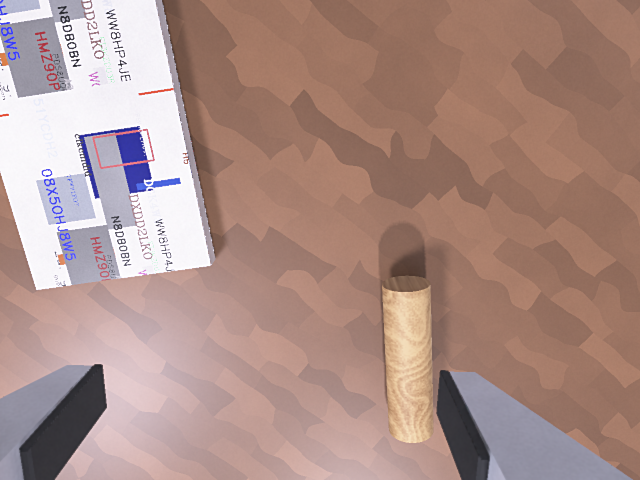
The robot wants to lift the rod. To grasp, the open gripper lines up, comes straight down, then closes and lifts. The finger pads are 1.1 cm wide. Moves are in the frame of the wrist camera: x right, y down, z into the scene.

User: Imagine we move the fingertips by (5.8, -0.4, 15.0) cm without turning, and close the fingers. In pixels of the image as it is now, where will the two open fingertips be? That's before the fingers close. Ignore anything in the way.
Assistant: (340, 293) and (480, 296)

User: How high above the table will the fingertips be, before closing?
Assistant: 1.4 cm

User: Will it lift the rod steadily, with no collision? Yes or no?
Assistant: Yes
